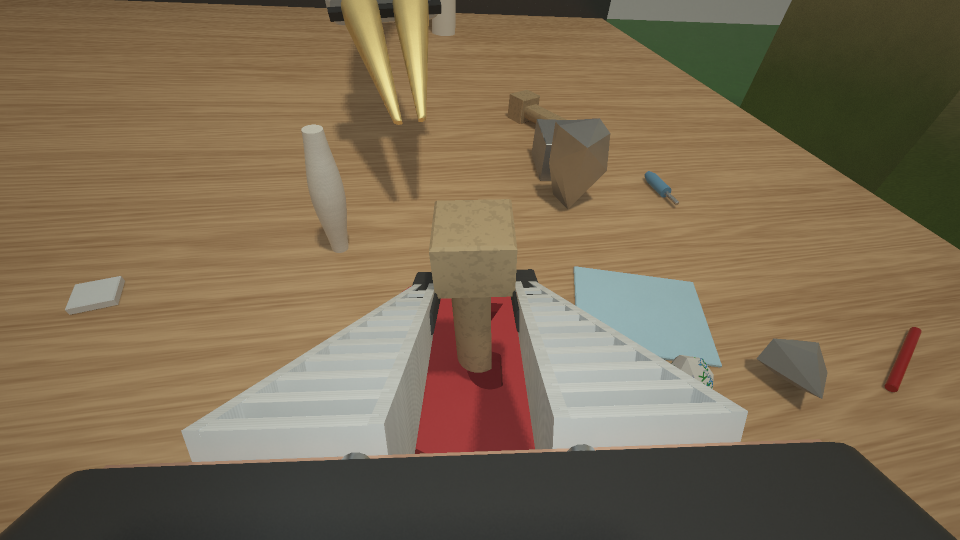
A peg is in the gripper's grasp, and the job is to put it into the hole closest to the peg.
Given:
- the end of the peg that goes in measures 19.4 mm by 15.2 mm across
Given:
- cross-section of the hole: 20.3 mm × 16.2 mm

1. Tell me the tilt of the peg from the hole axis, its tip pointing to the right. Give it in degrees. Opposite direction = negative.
4
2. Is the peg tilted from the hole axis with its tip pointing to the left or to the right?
Right
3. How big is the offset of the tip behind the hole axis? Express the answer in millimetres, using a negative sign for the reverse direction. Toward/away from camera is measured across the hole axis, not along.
2
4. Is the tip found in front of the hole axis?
No
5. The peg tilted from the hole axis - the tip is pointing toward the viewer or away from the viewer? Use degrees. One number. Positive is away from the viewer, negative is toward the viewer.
0
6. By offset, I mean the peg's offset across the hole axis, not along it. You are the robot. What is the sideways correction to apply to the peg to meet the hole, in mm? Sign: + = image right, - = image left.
+6 mm
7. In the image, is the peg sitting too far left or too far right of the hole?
Left
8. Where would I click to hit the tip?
(478, 353)
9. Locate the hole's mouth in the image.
(489, 369)
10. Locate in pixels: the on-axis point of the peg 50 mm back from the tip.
(475, 275)
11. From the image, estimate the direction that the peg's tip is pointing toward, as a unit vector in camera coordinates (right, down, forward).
[0.00, 0.73, 0.68]
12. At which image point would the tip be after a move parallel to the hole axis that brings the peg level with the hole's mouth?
(477, 365)
